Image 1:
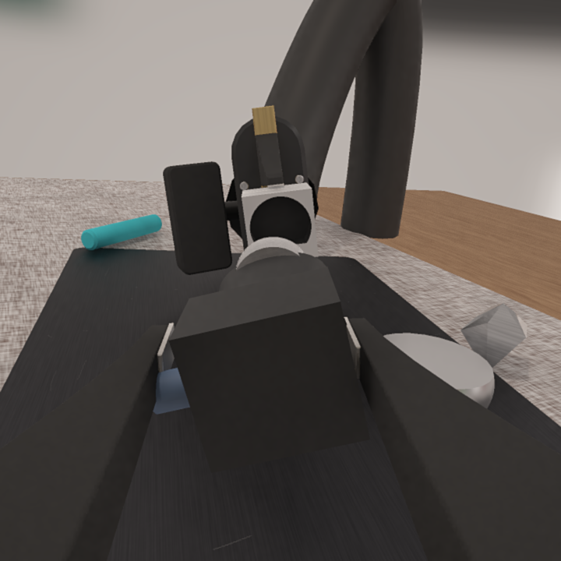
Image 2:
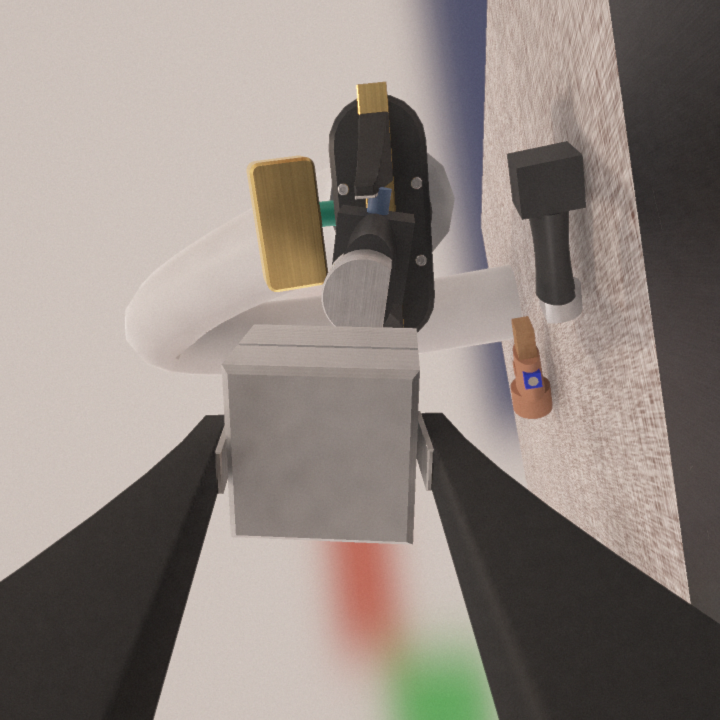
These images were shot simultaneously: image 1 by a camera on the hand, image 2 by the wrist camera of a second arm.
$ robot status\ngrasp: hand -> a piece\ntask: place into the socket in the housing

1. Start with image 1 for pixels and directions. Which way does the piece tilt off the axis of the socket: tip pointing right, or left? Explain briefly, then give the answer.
Tip at (273, 272)
50 mm back along its center line: (273, 337)
If it were straight, that would be at (282, 336)
The difference has a component of 9.1 px left
At about 4.76 px/mm, that's 9.1 / 4.76 = 1.9 mm
Its tail end leans asin(1.9 / 50) = 2° that way, so its tip points right
Answer: right
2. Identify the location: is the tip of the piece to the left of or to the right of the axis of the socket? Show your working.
Tip at (273, 272), socket at (280, 227)
Gap along the axis ≈ 62.1 mm
Pushed straight in, it lands at (268, 233)
Its miss has a component of 12.8 px left
Scale that way ≈ 2.42 px/mm
Offset = 12.8 / 2.42 = 5.3 mm
Answer: left
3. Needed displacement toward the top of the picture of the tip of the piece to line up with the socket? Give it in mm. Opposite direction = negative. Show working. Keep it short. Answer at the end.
Tip at (273, 272), socket at (280, 227)
Gap along the axis ≈ 62.1 mm
Pushed straight in, it lands at (268, 233)
Its miss has a component of 5.6 px toward the bottom of the picture
Scale that way ≈ 2.39 px/mm
Offset = 5.6 / 2.39 = 2.3 mm
Answer: 2.3
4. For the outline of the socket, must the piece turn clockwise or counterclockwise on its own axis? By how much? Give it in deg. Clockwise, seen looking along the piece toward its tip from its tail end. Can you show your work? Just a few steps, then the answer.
Across its tip, its midline runs from (239, 280) to (307, 264)
Matched to the socket, that would run from (238, 276) to (308, 268)
So it's rolled about 7° counterclockwise
Answer: 7° clockwise
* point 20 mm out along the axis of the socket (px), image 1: (283, 237)
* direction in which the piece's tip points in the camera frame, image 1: [-0.01, -0.28, 0.96]
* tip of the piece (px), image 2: (362, 298)
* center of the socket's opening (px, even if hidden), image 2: (334, 402)
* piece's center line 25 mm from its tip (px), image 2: (367, 277)
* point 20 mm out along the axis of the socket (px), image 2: (343, 367)
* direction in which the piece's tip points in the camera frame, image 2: [-0.06, 0.34, -0.94]
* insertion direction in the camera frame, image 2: [-0.06, 0.30, -0.95]
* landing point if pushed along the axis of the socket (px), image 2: (344, 373)
